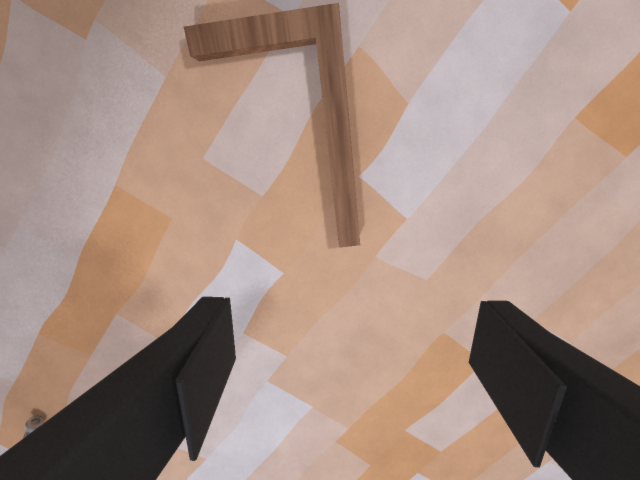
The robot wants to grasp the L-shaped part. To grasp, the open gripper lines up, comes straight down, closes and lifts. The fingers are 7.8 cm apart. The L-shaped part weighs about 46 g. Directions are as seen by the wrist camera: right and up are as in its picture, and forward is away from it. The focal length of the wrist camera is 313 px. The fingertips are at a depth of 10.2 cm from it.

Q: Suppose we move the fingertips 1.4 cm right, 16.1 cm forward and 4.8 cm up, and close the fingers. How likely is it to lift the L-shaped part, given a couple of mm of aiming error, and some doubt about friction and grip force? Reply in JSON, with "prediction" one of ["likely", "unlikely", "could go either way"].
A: {"prediction": "likely"}

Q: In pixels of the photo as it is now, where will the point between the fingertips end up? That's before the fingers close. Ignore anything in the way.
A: (349, 218)

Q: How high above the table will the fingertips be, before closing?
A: 0.6 cm

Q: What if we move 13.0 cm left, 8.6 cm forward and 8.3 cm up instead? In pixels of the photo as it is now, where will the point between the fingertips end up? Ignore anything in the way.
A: (120, 150)

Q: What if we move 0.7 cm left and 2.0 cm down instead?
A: (332, 391)

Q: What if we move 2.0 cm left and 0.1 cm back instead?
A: (290, 331)

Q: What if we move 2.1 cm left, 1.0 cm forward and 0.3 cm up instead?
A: (290, 315)
